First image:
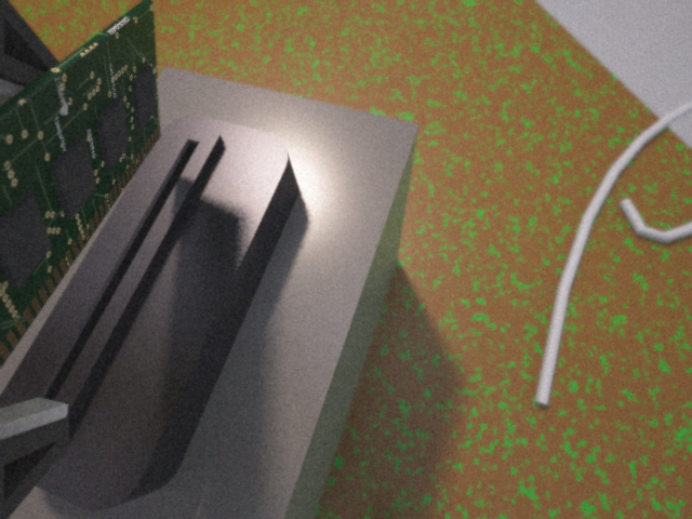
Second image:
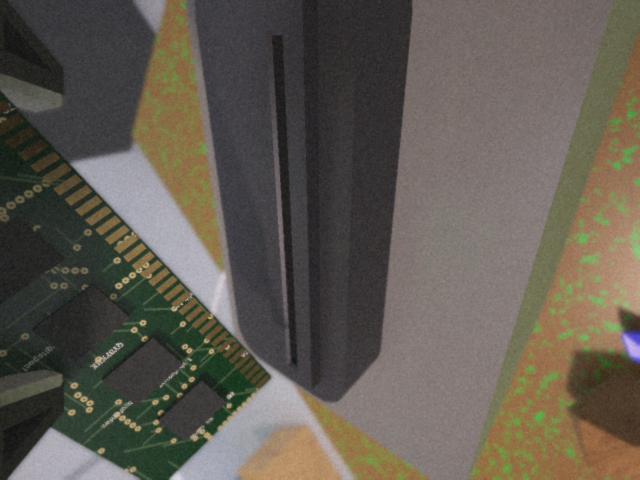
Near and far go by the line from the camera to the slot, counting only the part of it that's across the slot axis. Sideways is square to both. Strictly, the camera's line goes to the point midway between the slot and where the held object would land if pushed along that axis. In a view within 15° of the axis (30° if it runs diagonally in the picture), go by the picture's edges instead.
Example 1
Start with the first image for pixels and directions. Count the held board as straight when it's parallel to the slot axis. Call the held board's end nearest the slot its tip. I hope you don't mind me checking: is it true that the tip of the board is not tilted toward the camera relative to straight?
Yes
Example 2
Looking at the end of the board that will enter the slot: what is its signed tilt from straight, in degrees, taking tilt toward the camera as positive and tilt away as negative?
-9°
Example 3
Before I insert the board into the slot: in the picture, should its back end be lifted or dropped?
Dropped
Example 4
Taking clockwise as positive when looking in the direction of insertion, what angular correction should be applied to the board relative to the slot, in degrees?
14°
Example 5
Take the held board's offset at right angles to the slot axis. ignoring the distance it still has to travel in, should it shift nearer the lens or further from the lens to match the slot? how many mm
further from the lens, 8 mm
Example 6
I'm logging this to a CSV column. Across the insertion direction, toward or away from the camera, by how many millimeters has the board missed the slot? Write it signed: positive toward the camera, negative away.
8
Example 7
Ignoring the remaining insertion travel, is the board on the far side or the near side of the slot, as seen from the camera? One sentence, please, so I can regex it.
It is on the near side.
